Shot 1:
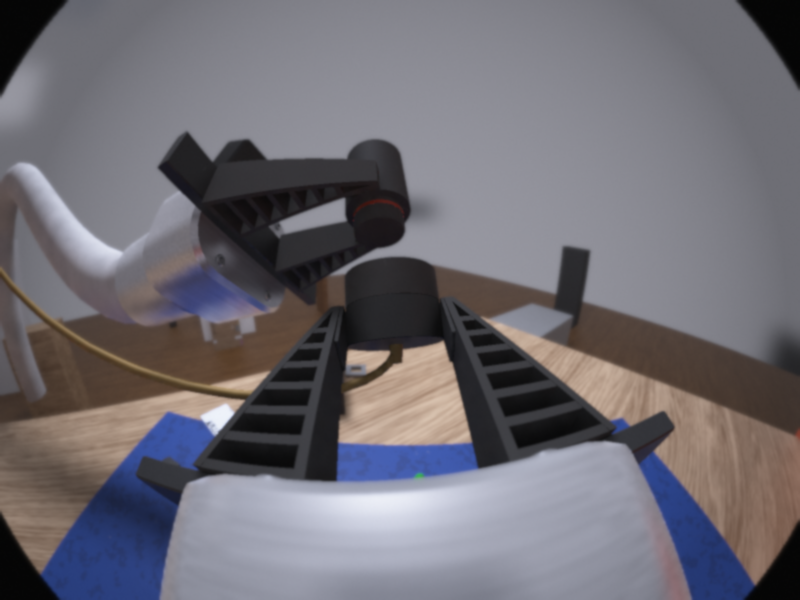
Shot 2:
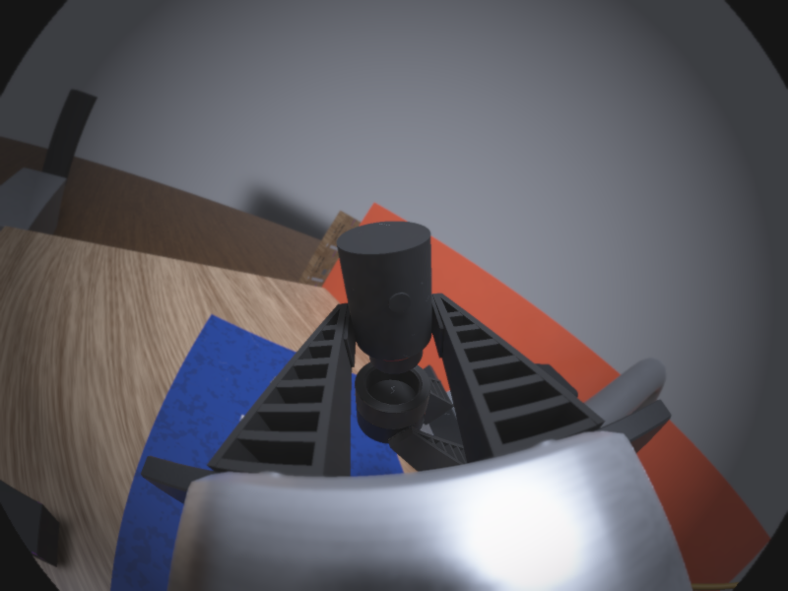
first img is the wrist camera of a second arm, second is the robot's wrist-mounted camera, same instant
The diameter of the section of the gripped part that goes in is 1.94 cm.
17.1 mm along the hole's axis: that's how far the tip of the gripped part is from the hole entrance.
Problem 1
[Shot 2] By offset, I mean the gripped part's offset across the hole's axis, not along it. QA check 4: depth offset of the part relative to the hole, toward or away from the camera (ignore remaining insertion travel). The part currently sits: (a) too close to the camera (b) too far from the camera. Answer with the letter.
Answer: a
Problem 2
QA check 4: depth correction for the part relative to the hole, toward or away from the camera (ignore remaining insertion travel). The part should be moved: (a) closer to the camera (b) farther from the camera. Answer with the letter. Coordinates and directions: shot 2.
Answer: b
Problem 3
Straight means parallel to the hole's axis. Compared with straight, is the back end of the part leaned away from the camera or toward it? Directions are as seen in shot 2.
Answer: Toward the camera
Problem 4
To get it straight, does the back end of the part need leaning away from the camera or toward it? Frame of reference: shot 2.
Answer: Away from the camera
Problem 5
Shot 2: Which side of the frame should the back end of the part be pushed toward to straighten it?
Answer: Right
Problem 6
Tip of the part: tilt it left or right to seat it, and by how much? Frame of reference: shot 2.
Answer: Left by 8°
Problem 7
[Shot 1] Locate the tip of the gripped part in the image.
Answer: (379, 233)
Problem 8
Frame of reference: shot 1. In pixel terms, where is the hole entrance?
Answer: (390, 275)
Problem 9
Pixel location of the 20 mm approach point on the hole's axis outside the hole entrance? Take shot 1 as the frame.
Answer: (386, 226)
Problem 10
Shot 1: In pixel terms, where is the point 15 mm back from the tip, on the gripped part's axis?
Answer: (377, 205)
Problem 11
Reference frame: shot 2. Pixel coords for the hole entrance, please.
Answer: (393, 381)
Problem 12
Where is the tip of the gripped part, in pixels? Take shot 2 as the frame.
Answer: (396, 354)
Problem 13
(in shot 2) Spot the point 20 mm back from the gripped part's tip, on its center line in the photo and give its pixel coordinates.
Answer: (391, 310)
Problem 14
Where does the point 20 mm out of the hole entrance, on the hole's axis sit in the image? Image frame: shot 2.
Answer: (395, 344)
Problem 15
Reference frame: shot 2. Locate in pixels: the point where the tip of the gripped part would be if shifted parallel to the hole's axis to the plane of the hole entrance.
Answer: (393, 386)
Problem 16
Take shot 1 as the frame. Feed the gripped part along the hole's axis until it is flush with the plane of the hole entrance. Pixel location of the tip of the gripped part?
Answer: (382, 276)
